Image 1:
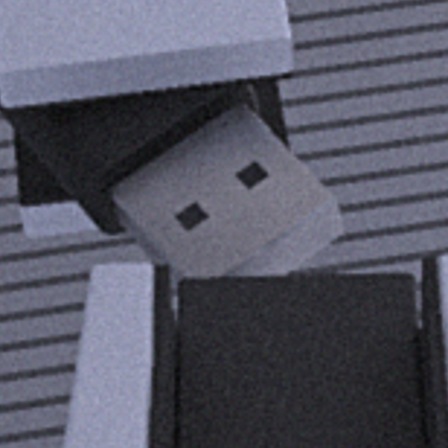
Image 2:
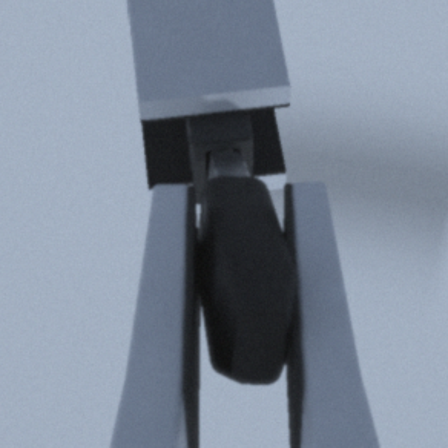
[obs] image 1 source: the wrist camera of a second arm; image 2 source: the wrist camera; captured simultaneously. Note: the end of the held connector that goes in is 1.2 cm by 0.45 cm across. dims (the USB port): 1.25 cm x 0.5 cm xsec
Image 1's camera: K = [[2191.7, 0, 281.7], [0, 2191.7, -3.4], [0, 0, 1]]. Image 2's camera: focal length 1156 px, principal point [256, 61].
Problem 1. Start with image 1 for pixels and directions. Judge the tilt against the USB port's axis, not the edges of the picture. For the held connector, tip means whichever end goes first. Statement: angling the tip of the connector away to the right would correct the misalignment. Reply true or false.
false

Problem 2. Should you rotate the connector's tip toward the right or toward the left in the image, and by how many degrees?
Toward the left, 34°

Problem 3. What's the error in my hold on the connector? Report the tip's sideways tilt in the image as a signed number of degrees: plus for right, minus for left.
34°

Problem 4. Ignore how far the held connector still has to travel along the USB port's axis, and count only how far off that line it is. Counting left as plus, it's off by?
1.6 mm

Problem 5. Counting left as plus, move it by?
-1.6 mm

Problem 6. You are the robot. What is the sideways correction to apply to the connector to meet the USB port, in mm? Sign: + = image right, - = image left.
+1.6 mm
